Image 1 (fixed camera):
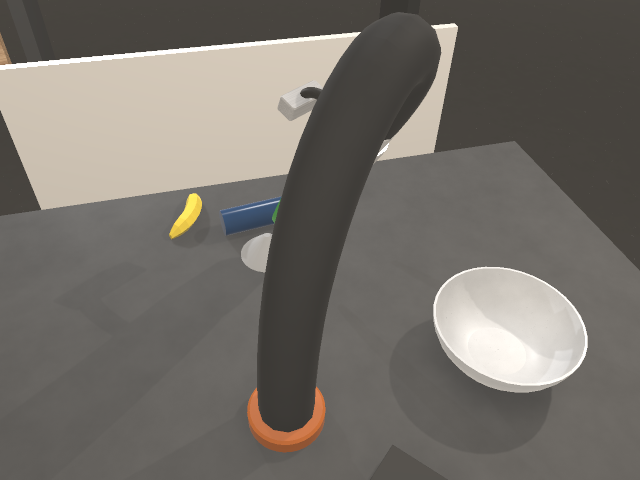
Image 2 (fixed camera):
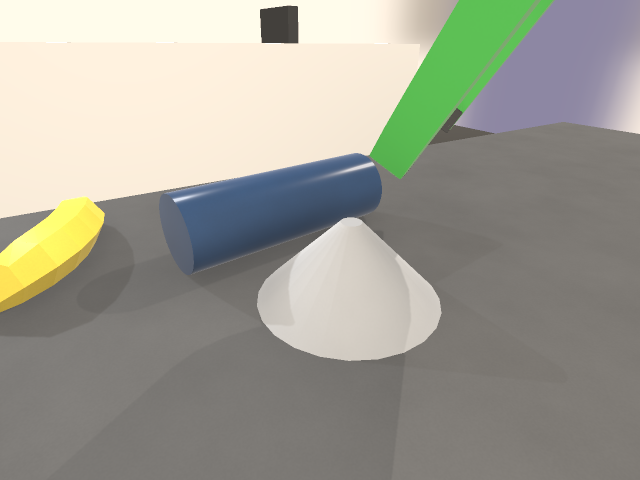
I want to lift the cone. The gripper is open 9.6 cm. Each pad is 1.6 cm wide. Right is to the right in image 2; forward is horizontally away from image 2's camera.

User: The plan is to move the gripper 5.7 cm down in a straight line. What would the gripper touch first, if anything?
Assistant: The cone
